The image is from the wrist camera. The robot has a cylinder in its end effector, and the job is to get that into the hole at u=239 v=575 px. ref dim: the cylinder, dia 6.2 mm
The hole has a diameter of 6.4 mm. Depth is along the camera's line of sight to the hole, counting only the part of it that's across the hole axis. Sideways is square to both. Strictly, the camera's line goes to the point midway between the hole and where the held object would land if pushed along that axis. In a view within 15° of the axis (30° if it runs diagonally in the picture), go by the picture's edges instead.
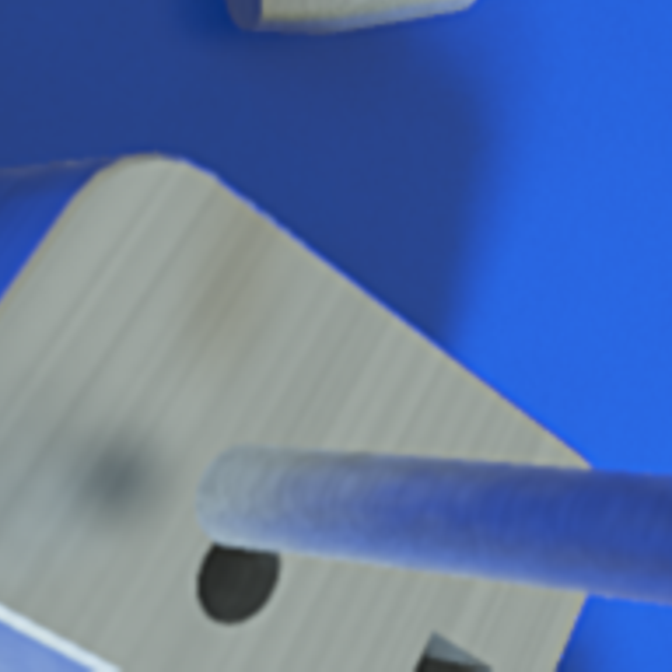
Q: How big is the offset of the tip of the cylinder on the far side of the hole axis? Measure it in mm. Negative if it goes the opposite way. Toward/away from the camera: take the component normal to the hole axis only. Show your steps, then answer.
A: Tip at x=239, y=493, hole at x=239, y=575
Gap along the axis ≈ 7.3 mm
Pushed straight in, it lands at x=179, y=487
Its miss has a component of 81.8 px closer to the camera
Scale that way ≈ 13.15 px/mm
Offset = 81.8 / 13.15 = 6.2 mm
So: -6.2
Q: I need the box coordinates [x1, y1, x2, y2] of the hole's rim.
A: [195, 525, 281, 625]
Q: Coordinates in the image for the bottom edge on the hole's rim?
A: x=226, y=625
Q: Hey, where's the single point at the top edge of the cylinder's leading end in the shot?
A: x=252, y=443
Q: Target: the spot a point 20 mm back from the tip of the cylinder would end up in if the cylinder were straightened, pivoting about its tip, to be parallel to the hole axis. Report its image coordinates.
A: x=431, y=513
